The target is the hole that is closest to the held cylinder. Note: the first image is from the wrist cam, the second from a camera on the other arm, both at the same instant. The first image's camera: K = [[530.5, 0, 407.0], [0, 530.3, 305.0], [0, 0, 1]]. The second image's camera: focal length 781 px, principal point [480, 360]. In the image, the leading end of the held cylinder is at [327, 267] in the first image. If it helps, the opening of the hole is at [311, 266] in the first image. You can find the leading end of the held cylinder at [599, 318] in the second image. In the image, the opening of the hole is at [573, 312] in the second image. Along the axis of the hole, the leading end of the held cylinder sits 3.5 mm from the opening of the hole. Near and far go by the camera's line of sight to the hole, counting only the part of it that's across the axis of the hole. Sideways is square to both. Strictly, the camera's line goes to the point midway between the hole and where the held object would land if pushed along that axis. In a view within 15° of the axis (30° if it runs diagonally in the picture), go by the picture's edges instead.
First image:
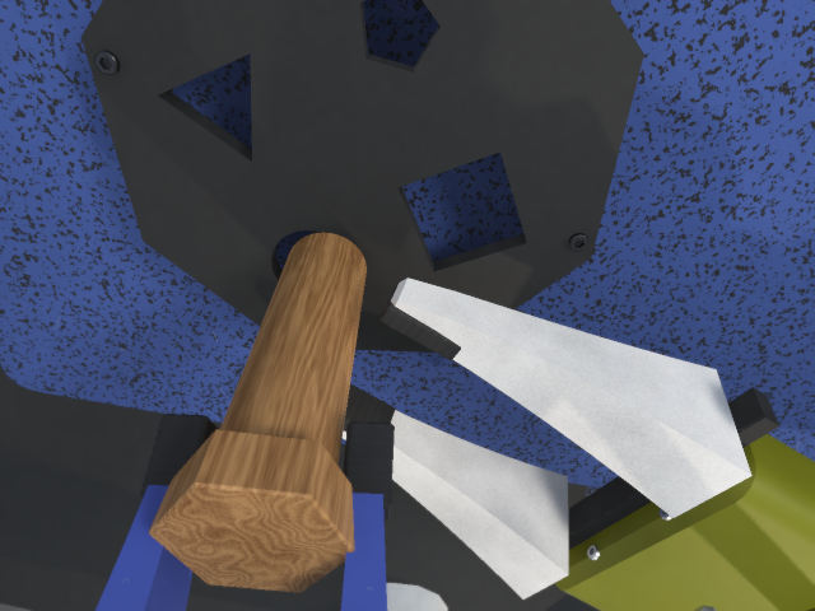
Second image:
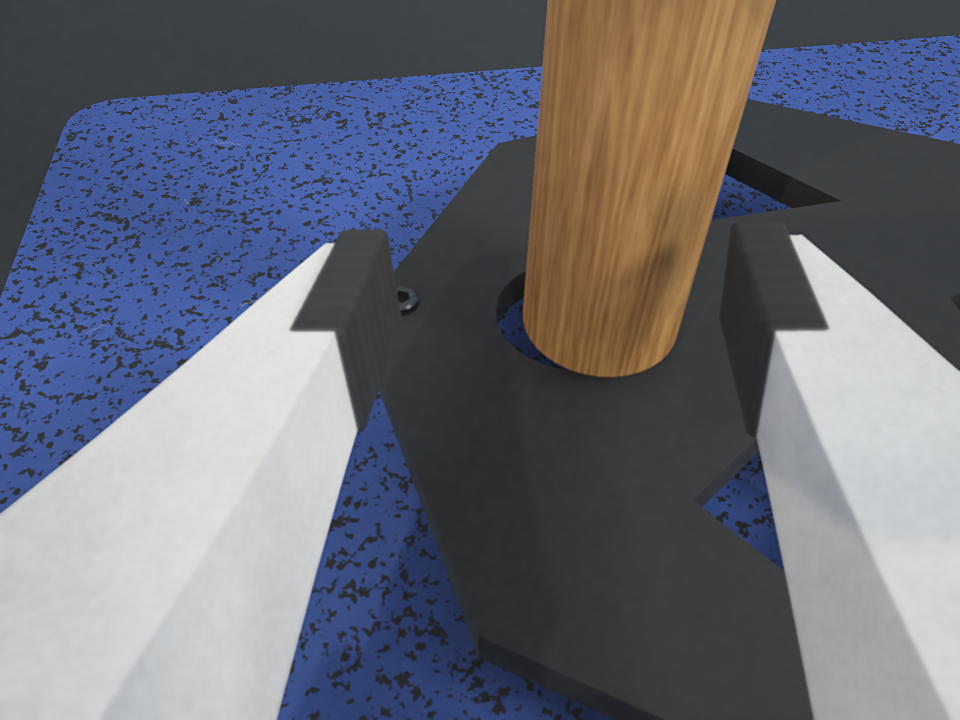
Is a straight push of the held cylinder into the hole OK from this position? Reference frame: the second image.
Not yet. Shift the held cylinder 4.9 mm left and 4.2 mm to the far side. Then push it straight in.
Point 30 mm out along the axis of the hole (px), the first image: [294, 317]
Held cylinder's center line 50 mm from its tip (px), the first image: [301, 364]
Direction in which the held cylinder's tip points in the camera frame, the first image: [0.01, -0.58, 0.82]
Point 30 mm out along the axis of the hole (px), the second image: [590, 174]
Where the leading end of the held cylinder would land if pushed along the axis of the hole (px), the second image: [597, 332]
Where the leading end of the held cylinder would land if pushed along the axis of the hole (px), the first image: [328, 262]
